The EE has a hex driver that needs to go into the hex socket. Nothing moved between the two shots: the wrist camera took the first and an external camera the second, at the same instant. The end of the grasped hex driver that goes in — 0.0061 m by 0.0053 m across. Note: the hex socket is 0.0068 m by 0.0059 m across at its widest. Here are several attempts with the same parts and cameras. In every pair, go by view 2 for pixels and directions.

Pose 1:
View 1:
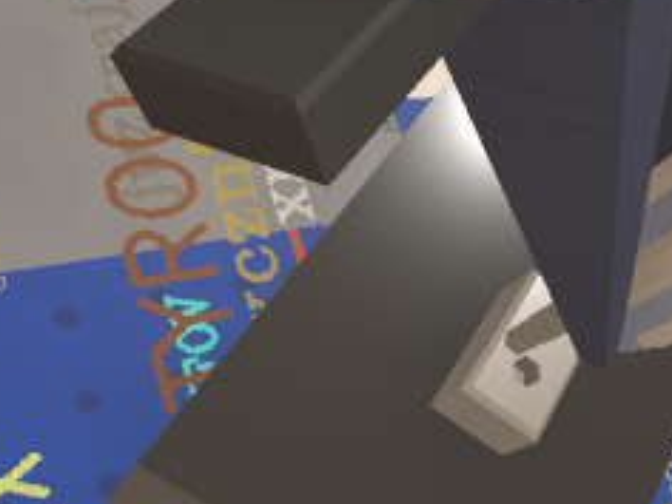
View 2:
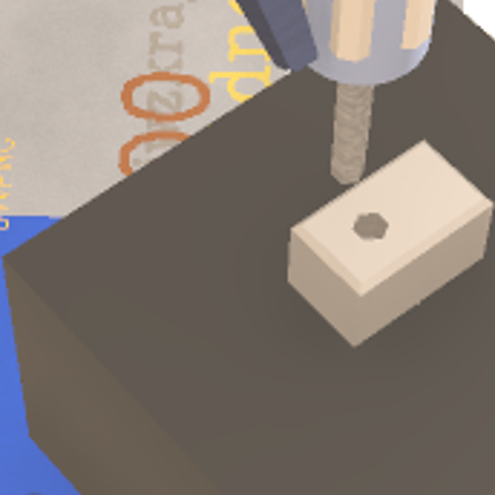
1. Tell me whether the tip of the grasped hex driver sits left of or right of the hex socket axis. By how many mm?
Left, 5 mm

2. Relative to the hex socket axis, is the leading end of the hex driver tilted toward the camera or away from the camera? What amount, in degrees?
0°

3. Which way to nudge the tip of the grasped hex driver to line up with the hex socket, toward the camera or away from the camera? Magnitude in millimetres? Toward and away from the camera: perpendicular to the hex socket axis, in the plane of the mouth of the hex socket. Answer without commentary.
Toward, 5 mm
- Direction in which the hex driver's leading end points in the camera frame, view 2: [0.00, 0.47, 0.88]

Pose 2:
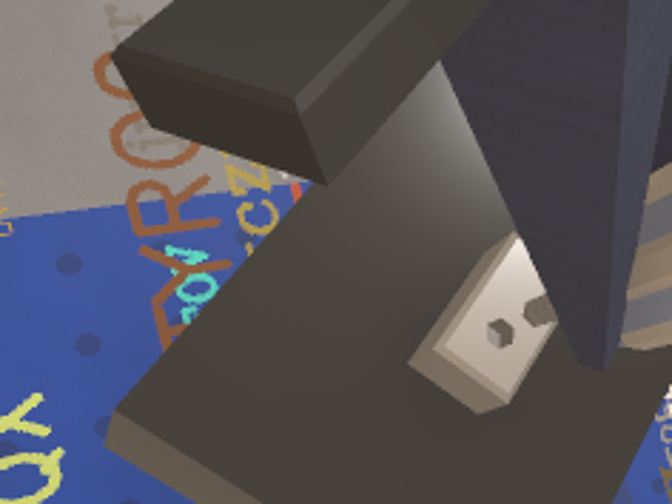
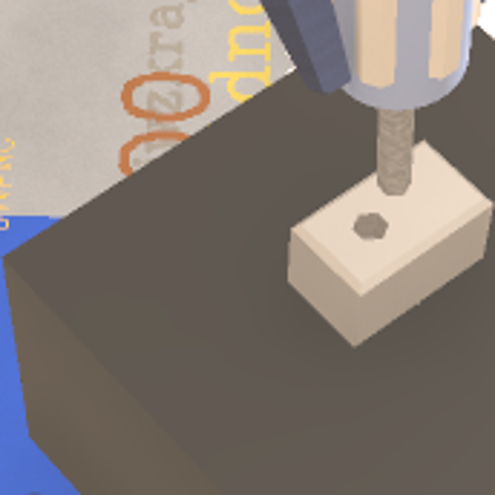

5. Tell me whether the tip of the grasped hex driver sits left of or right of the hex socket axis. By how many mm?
Right, 3 mm

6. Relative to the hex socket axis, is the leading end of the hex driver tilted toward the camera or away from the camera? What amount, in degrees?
Away, 4°

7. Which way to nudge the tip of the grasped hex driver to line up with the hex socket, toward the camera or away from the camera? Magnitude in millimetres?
Toward, 2 mm
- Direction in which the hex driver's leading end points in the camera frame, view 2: [0.07, 0.42, 0.90]
